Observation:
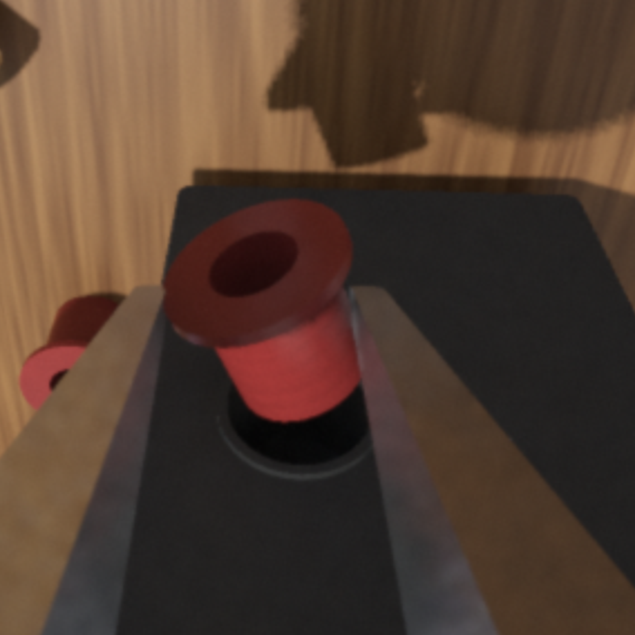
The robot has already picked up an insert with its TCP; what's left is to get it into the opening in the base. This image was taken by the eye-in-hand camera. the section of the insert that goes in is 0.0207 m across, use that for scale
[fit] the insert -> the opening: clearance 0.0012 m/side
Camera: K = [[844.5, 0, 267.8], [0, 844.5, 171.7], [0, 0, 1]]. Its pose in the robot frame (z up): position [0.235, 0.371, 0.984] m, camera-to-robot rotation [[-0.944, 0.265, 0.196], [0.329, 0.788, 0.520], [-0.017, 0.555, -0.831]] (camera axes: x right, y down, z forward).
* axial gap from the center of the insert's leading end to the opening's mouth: 8.7 mm
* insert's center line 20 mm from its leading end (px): (256, 270)
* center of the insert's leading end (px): (303, 365)
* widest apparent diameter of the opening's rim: 146 px
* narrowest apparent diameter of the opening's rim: 114 px
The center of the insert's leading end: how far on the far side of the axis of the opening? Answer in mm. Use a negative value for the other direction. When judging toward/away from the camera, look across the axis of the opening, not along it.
0.0
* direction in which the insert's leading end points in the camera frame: [0.35, 0.79, 0.51]
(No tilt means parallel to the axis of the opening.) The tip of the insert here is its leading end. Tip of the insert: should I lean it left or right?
Left.
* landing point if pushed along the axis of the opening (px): (300, 404)
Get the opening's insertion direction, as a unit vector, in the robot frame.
[0.35, 0.94, 0.00]
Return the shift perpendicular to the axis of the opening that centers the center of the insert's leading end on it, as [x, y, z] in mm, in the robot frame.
[0.2, -0.1, 0.0]
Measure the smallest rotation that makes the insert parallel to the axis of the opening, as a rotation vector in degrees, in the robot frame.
[0, 0, -22]
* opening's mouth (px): (299, 403)
